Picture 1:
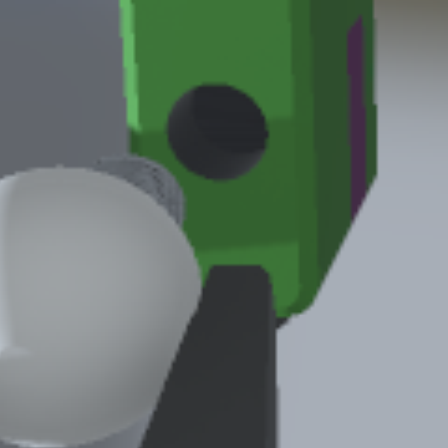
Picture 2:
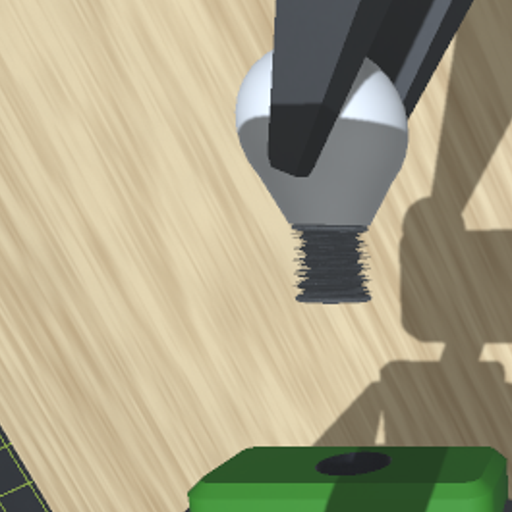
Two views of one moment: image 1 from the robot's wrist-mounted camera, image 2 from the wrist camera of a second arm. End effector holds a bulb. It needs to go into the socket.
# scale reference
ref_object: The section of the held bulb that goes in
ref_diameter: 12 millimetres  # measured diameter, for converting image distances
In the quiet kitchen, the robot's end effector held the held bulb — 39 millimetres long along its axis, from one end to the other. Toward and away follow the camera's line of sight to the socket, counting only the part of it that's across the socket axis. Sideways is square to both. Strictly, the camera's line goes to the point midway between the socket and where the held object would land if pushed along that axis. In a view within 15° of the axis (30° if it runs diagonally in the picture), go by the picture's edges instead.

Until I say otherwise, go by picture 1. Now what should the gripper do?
Swing the bulb's back end 3° left, pivoting on its leading end. Shift the bulb 2.1 mm right. Then slide it straight in.
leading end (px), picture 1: [131, 205]
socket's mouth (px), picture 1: [217, 132]
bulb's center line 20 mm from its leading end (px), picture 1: [80, 277]
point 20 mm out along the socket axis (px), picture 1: [173, 180]
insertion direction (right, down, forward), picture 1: [0.00, -0.25, 0.97]
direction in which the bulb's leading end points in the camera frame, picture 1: [-0.05, -0.27, 0.96]
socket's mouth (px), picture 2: [353, 463]
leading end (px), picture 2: [334, 300]
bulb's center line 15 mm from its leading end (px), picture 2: [329, 205]
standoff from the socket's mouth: 28.5 mm
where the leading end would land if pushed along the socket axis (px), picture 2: [350, 467]
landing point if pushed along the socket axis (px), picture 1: [200, 132]
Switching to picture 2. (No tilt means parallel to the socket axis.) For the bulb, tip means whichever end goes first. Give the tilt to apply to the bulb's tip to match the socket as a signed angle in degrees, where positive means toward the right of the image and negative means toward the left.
+2°
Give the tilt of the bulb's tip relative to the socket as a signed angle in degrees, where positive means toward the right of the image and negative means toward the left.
-2°
